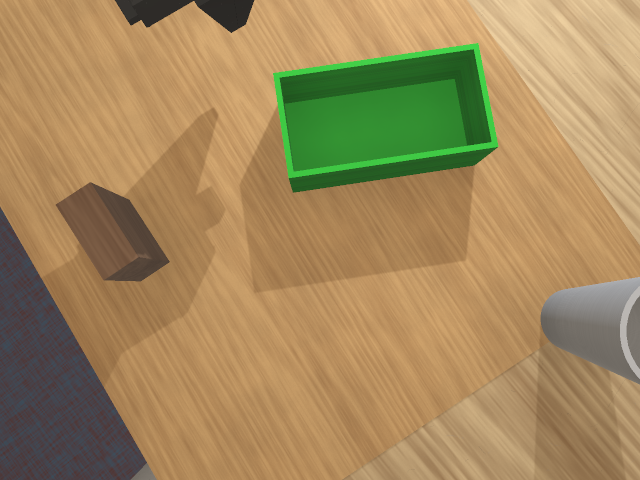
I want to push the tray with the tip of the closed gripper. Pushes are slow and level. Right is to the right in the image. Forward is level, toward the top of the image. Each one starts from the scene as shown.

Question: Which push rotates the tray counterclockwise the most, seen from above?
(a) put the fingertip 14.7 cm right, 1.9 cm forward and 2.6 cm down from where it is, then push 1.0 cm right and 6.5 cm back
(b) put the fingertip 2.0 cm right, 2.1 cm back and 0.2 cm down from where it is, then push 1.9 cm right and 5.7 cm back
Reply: (b)

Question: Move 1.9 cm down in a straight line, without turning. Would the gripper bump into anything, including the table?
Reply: No

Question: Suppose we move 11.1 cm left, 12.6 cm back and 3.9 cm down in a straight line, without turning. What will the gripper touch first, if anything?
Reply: The tall block
